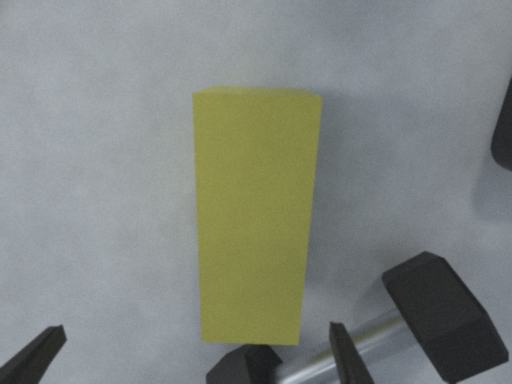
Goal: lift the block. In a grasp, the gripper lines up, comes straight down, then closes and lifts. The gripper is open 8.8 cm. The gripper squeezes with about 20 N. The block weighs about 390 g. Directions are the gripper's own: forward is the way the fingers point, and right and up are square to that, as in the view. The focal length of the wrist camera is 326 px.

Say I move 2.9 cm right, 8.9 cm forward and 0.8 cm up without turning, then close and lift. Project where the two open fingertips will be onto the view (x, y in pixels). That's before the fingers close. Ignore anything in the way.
(196, 206) and (349, 203)

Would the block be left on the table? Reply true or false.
false

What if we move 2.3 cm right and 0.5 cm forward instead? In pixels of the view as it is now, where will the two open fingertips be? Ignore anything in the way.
(138, 321) and (393, 317)

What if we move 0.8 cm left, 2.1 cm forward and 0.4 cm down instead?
(76, 301) and (296, 298)
